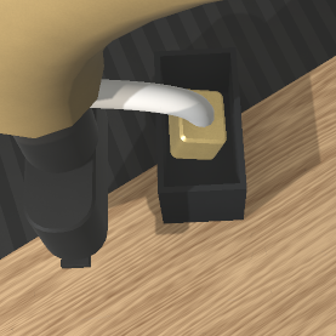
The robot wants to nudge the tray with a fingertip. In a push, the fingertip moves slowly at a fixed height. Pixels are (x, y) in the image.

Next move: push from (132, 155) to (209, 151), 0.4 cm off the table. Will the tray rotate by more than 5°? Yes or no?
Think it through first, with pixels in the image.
In the image, it goes mostly right.
The center of mass is at (199, 139). Projected to the push's height, it's at (199, 151).
The push's line passes through the center of mass.
Pushing right, through the center of mass, slides it with almost no turn.
Answer: No
